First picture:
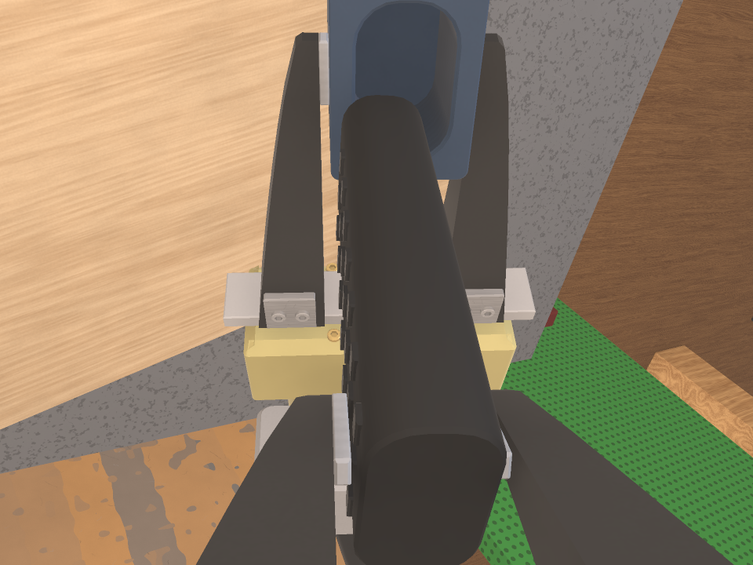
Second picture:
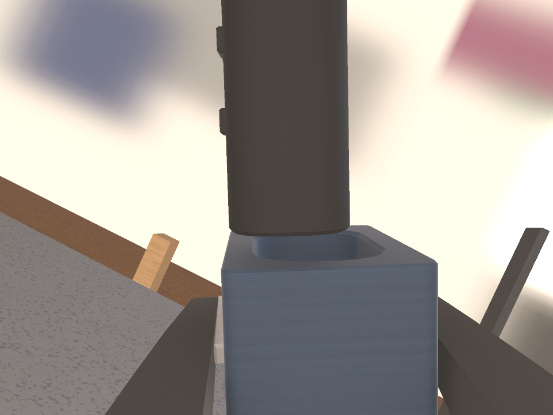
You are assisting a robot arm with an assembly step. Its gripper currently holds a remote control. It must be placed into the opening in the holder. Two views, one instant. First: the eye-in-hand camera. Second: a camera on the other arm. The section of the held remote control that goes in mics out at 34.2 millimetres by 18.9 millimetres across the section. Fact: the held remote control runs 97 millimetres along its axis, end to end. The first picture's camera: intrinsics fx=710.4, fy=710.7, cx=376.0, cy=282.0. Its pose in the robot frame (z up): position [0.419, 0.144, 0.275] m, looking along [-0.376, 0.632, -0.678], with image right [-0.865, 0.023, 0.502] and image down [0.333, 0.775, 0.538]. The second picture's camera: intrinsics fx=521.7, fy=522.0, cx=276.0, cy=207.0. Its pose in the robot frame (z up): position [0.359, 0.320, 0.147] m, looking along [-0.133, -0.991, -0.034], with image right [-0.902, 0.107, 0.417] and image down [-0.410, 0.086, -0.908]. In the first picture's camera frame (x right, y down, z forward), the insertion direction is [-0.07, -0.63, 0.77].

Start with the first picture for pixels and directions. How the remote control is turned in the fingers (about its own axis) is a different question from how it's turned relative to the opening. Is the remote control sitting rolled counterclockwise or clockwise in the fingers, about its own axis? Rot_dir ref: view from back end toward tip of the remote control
Clockwise
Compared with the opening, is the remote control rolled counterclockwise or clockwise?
Clockwise
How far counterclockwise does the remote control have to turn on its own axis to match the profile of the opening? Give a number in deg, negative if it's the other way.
3
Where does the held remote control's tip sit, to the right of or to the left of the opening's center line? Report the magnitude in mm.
Left, 9.3 mm
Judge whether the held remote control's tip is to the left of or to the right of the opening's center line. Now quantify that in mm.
Left, 9.3 mm
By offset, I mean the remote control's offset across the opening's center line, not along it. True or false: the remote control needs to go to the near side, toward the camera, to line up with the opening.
True
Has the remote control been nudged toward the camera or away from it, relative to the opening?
Away from it
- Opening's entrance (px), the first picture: (404, 87)
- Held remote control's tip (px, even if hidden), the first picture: (378, 160)
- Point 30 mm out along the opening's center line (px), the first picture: (419, 149)
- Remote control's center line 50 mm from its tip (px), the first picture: (396, 291)
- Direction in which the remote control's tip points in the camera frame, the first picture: [-0.07, -0.63, 0.77]
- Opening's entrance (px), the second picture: (312, 242)
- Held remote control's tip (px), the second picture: (288, 222)
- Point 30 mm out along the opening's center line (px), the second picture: (309, 94)
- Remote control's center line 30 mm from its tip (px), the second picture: (283, 46)
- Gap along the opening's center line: 6.1 mm
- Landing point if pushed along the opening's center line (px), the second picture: (288, 257)
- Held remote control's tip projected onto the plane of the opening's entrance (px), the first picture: (376, 148)
